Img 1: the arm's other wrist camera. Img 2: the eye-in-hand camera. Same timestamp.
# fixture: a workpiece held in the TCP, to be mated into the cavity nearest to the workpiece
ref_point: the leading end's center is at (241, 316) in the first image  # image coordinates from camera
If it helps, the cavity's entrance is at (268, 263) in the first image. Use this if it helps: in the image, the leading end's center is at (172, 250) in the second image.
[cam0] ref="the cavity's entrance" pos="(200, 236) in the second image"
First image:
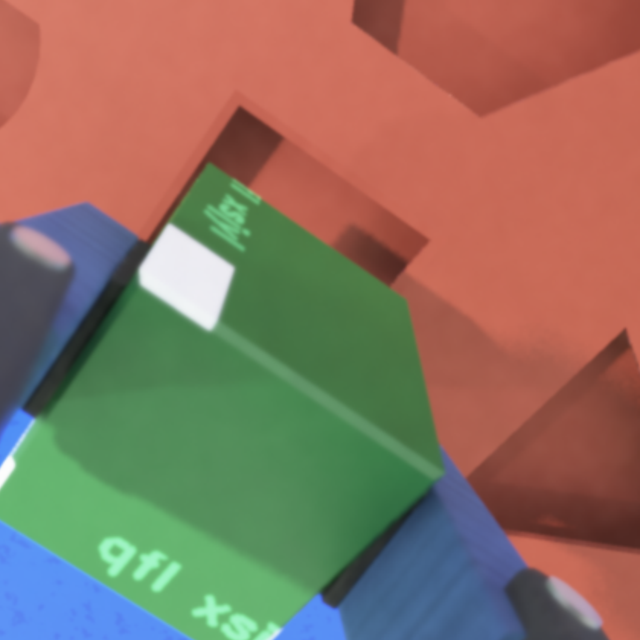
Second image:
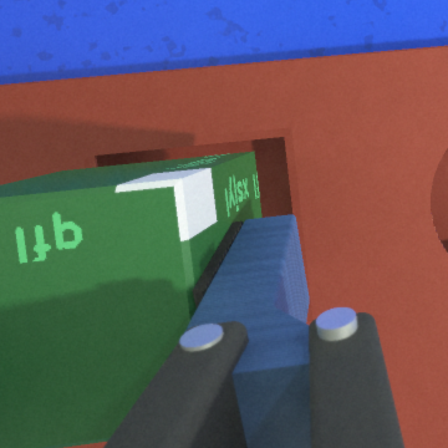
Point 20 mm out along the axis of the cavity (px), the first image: (257, 311)
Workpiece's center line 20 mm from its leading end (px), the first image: (223, 384)
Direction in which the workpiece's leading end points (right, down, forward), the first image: [0.13, -0.35, 0.93]
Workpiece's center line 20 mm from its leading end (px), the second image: (127, 278)
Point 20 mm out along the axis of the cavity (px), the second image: (166, 258)
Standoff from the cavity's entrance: 21.0 mm
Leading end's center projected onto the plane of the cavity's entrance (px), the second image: (207, 228)
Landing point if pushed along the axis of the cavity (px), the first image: (255, 265)
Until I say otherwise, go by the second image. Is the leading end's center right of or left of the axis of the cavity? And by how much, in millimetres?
1.5 mm right
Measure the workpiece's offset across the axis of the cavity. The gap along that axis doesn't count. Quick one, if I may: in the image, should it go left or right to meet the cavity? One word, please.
left
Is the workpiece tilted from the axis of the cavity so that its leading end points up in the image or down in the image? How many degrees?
0°
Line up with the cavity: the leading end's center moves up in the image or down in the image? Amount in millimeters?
1.9 mm down
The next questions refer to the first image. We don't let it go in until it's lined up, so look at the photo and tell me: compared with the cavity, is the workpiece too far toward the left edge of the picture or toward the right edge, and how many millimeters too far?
Toward the left edge, 2.2 mm
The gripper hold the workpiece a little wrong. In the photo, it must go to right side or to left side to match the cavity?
Right side
